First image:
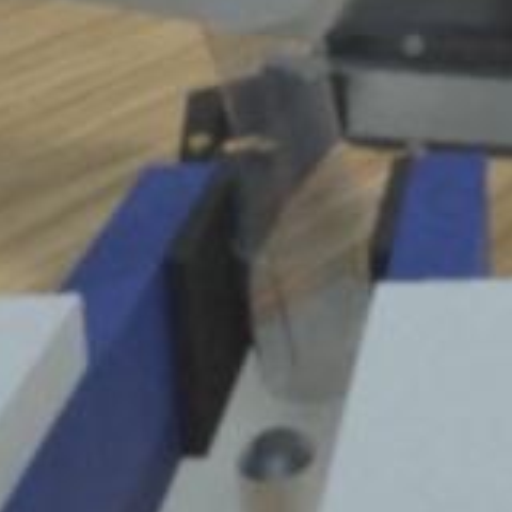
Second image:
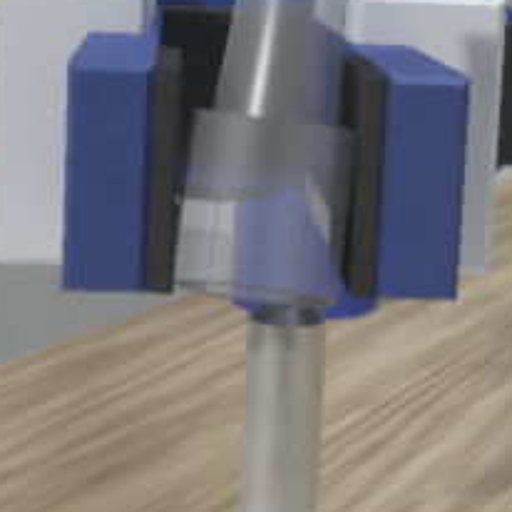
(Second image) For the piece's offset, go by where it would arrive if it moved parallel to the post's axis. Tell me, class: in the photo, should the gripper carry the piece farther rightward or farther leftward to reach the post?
It should carry it farther rightward.
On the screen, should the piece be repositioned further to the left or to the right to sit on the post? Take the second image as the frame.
It should be repositioned further to the right.
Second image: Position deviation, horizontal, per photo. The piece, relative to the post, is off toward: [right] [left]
Left
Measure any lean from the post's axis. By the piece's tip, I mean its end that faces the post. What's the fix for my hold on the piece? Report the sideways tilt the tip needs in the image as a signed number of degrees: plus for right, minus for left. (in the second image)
5.3°
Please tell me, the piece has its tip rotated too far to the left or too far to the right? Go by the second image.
Too far to the left.
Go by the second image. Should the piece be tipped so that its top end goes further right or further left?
left
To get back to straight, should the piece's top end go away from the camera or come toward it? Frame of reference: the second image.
Toward
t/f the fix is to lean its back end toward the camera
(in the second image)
true
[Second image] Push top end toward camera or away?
toward
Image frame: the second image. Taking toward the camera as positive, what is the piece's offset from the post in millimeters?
10.2 mm
